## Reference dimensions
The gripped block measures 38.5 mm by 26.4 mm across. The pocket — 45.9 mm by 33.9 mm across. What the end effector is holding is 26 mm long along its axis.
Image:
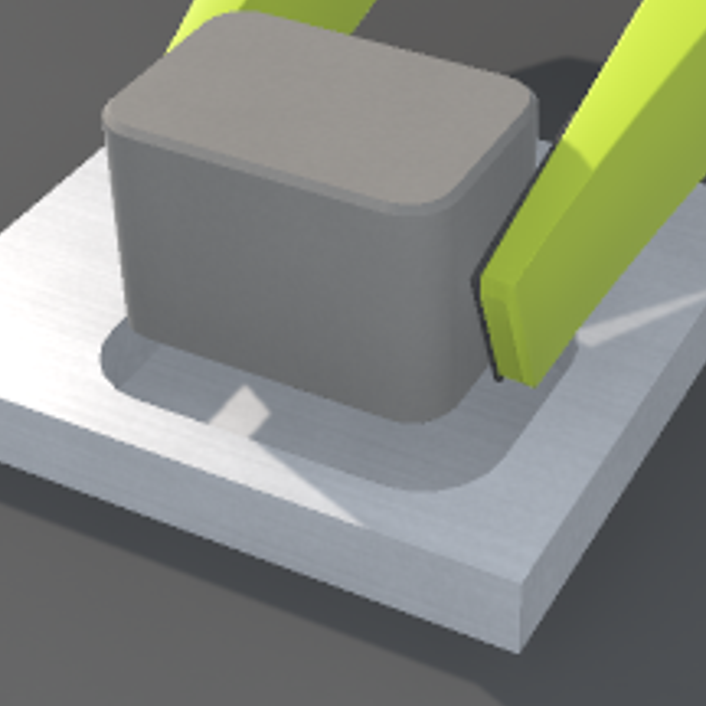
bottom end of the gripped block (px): (330, 313)
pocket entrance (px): (340, 346)
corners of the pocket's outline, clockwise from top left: (65, 375), (237, 208), (604, 318), (463, 513)
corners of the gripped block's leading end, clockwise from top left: (118, 328), (242, 208), (537, 297), (431, 433)
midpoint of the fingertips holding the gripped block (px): (315, 274)
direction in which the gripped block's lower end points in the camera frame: [0.00, 0.79, 0.61]
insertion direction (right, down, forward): [0.00, 0.79, 0.61]
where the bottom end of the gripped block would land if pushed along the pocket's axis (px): (330, 327)
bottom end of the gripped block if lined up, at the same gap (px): (339, 332)
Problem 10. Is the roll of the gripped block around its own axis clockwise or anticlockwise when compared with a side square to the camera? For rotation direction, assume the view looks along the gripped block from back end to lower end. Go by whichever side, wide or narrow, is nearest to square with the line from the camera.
clockwise
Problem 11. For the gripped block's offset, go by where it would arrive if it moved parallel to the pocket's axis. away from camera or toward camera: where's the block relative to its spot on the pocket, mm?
away from camera, 3.3 mm
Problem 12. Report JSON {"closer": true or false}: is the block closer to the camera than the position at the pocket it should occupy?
{"closer": false}
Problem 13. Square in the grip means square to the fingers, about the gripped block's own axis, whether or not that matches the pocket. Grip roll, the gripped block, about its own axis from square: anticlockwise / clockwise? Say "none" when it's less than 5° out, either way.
none
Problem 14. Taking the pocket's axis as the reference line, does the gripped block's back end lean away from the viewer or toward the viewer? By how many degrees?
toward, 0.1°
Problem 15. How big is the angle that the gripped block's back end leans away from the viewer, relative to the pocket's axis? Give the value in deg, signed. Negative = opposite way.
-0.1
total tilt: 0.1°
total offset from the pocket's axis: 3.5 mm
